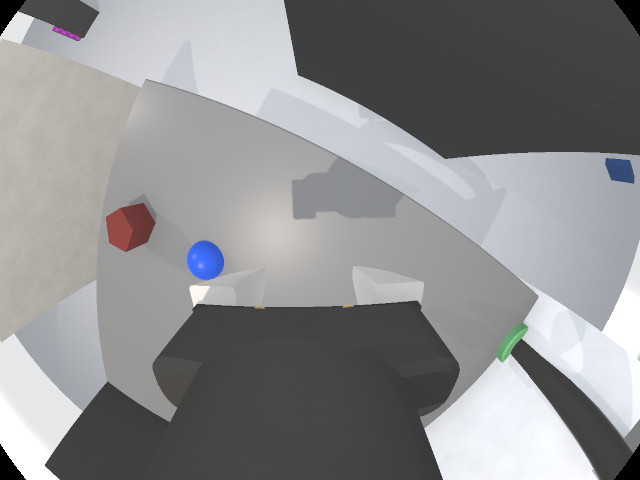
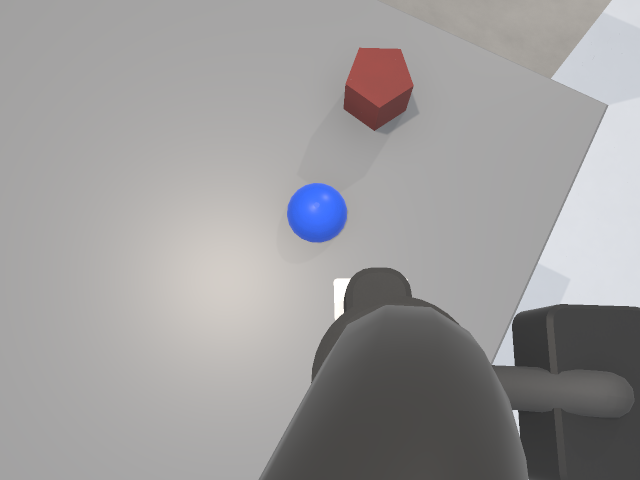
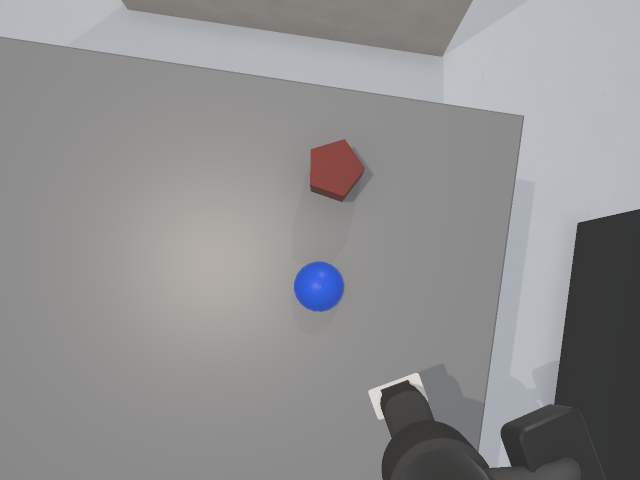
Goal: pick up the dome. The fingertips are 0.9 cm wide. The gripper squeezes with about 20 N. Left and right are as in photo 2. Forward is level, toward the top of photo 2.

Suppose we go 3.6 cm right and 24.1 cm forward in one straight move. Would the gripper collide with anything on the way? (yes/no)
no
